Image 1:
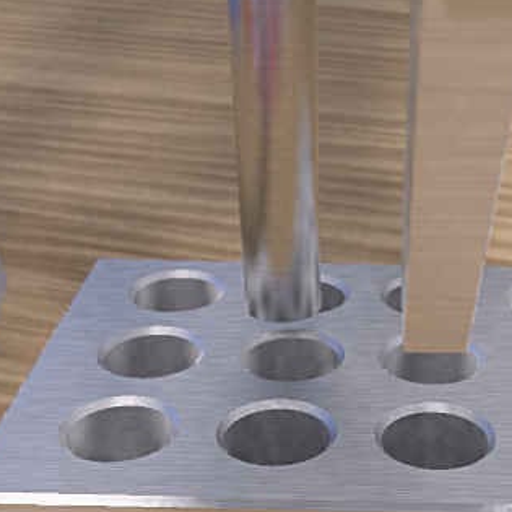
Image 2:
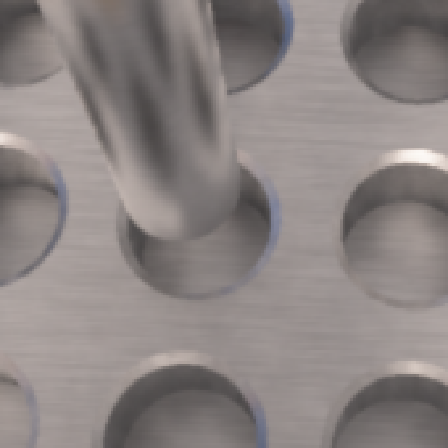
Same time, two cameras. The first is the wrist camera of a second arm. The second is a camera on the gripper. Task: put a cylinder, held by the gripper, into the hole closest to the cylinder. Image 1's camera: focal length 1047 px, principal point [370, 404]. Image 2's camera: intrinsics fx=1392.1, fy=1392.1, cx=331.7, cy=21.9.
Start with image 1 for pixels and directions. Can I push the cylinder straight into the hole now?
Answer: Yes. It's lined up and straight, so guide it straight in.

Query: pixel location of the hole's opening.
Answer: [291, 354]

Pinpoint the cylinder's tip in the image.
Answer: [282, 305]

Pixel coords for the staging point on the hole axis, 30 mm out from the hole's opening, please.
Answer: [286, 214]

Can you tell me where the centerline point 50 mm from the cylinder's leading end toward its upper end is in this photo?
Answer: [273, 47]

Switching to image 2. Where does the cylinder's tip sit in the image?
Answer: [181, 183]

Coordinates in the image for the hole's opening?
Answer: [198, 218]

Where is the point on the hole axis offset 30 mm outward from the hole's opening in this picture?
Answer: [175, 138]

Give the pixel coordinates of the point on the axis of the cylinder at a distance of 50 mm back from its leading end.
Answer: [129, 9]

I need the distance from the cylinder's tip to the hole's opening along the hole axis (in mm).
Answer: 10.3 mm

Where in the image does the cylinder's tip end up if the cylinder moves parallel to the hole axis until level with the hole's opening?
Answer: [189, 208]

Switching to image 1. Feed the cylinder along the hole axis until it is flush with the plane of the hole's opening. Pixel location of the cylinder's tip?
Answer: [284, 350]

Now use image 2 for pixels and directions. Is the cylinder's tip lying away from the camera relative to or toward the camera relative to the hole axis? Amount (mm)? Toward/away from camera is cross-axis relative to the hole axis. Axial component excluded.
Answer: away, 1.7 mm
